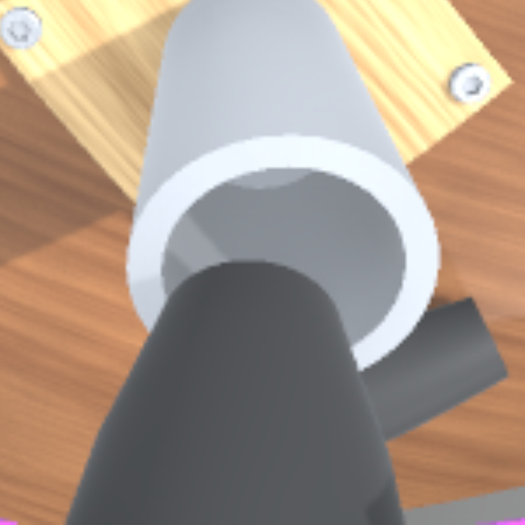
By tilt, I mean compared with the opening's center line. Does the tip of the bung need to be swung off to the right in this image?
No.
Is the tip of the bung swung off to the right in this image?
Yes.
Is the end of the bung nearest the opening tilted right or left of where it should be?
right
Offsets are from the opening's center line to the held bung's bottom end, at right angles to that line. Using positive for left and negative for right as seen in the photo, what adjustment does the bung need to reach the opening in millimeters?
-3.7 mm
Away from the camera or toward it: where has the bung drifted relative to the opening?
Away from it
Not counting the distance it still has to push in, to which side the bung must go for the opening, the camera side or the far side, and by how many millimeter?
To the camera side, 5.4 mm.
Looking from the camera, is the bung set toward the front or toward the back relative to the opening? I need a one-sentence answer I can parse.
It is set toward the back.
